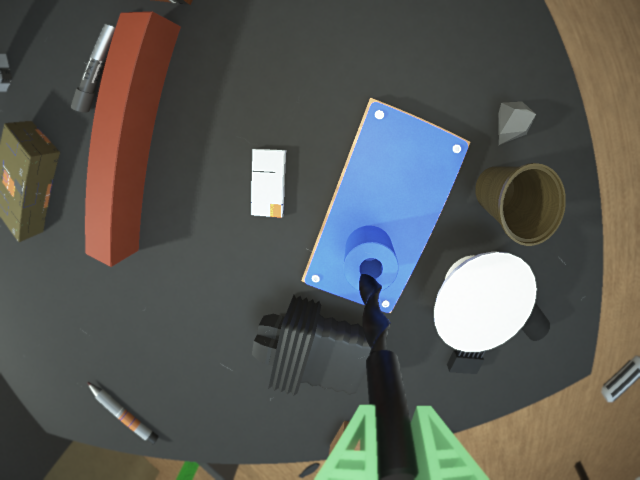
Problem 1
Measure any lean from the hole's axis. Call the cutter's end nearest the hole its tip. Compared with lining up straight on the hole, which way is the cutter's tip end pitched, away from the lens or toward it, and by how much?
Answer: Toward the lens, 4.2°

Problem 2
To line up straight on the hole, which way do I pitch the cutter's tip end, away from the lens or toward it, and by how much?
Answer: Away from the lens, 4.2°

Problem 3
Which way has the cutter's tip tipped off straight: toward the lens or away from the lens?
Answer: Toward the lens, by 4.2°.

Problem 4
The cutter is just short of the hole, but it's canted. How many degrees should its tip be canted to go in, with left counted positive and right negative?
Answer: -2.5°

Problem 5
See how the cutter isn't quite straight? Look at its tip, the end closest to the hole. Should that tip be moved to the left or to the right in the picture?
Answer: Right

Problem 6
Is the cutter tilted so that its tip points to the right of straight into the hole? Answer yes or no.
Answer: no

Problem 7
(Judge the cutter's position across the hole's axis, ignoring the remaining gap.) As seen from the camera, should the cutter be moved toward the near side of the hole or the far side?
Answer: near

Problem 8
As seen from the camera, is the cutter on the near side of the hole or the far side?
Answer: far

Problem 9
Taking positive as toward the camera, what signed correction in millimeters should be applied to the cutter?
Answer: +5 mm

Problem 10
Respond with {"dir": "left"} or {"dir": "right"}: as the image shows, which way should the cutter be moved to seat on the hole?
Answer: {"dir": "right"}

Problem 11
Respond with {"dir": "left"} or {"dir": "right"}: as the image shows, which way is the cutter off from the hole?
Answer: {"dir": "left"}
